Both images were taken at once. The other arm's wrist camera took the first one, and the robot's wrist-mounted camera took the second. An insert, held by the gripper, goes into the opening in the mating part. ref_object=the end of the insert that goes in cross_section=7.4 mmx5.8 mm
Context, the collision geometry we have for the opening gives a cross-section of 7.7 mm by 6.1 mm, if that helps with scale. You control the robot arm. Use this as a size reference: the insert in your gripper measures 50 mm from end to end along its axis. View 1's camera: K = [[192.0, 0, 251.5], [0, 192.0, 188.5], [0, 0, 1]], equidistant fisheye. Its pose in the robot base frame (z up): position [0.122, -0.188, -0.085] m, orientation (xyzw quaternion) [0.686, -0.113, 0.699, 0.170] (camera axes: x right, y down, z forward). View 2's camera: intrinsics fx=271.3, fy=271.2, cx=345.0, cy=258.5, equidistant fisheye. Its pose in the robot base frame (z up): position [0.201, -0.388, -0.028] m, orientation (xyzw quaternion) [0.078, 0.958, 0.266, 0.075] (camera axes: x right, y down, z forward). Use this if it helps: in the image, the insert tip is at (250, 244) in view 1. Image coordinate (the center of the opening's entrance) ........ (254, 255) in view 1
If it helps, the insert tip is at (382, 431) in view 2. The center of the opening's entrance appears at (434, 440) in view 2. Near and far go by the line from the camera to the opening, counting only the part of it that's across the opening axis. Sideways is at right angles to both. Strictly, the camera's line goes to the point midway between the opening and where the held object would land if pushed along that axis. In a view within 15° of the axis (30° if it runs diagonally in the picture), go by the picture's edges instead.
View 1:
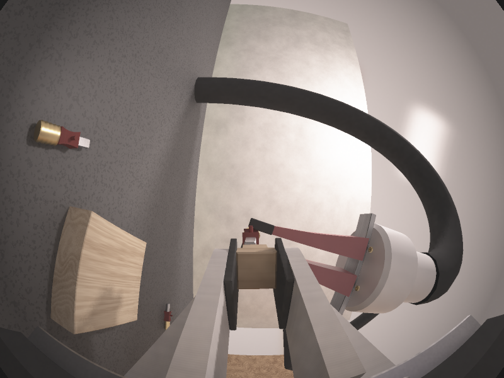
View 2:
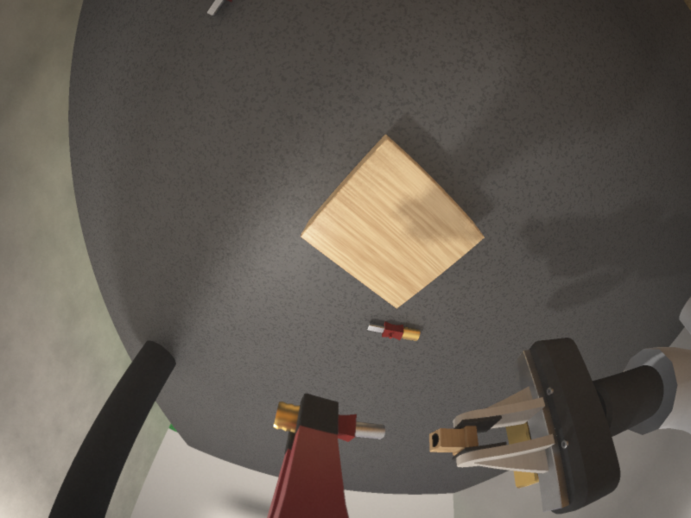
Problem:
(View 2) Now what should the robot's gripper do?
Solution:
Tilt the insert's rear end 2.7° toward the top of the picture, pivoting on its leading end. Move the insert 0.19 cm toward the bottom of the picture. Then guide it straight in.
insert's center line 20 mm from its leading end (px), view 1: (250, 238)
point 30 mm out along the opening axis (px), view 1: (253, 244)
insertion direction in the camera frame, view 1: [0.01, -0.12, -0.99]
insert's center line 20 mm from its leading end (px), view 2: (341, 426)
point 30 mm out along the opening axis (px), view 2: (380, 435)
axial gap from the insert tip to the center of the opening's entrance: 2.91 cm
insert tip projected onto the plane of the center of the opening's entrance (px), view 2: (434, 436)
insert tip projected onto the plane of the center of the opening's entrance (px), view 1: (250, 255)

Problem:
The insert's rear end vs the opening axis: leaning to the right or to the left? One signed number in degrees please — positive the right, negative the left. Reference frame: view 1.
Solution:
2.0

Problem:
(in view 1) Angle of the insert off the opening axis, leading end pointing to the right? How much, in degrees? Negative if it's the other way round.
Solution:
-2.0
